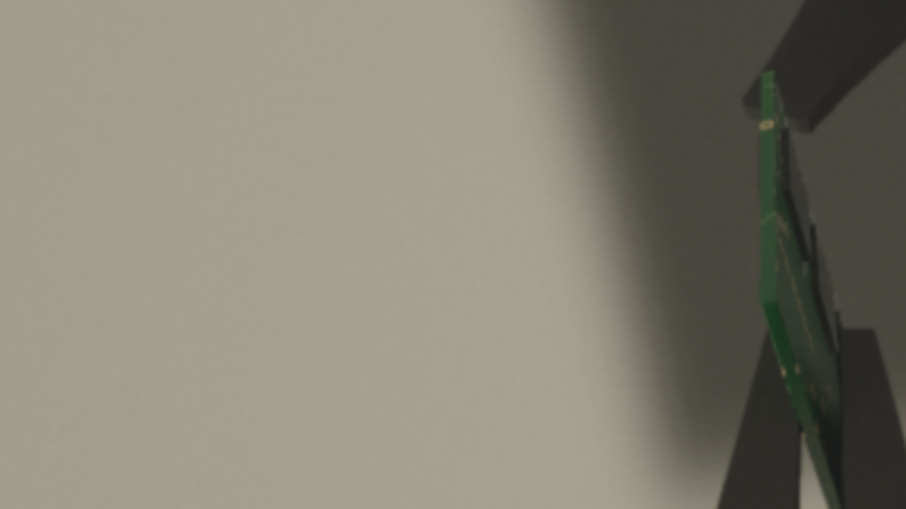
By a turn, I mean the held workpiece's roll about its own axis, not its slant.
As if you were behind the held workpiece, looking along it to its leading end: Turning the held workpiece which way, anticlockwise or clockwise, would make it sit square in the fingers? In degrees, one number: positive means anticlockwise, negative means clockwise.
-13
